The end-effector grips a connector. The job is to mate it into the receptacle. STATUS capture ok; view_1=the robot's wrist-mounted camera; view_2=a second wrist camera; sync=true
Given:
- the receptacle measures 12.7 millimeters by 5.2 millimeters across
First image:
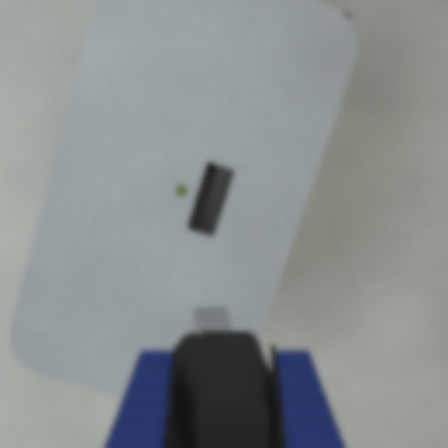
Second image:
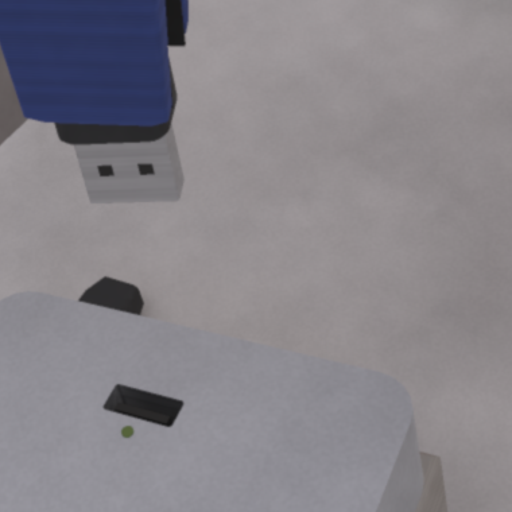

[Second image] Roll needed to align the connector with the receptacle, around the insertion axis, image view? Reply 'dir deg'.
cw 18
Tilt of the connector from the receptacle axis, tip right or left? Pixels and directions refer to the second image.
Left
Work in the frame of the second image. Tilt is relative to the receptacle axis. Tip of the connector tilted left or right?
Left
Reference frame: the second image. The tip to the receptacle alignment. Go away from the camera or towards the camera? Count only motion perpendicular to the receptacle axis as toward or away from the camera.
Away
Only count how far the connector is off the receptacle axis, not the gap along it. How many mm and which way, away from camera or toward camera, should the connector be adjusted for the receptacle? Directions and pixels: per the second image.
5.7 mm away from the camera.
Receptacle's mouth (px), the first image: (210, 199)
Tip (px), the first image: (210, 347)
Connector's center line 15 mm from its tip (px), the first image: (220, 392)
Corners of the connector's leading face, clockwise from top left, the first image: (193, 306), (226, 305), (226, 387), (194, 388)
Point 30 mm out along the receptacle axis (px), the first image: (214, 237)
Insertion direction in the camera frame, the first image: [-0.04, -0.34, 0.94]
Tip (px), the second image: (137, 192)
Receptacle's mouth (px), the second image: (143, 405)
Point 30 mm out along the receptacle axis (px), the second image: (93, 280)
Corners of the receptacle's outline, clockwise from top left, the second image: (116, 383), (185, 401), (171, 428), (101, 408)
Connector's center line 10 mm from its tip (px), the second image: (122, 132)
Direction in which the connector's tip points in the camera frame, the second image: [0.16, 0.77, 0.62]
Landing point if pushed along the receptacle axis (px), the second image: (210, 409)
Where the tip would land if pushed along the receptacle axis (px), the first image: (204, 260)
